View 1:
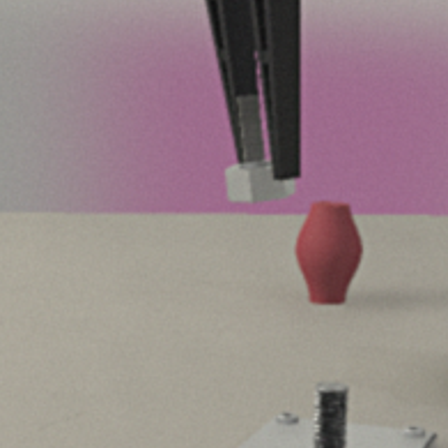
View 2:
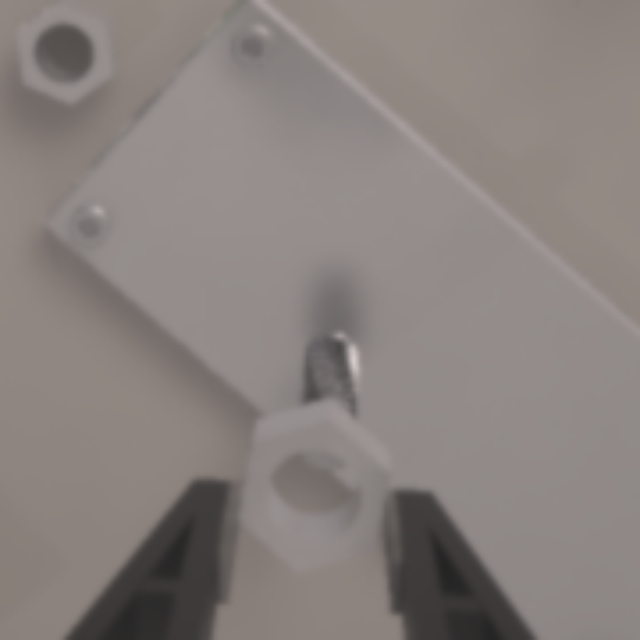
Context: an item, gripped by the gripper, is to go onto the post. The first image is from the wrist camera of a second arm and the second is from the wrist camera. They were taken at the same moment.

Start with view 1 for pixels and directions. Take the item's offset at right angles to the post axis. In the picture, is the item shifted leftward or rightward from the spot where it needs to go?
It's shifted leftward.
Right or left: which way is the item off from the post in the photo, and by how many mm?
Left, 16.6 mm
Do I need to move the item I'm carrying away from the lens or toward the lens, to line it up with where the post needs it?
I need to move it away from the lens.
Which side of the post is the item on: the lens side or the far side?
the lens side
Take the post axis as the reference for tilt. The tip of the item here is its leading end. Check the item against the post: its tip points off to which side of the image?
Right
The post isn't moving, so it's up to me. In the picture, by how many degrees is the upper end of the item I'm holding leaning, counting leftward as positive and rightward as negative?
8°
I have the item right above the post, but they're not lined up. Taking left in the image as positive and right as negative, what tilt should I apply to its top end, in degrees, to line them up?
-8°
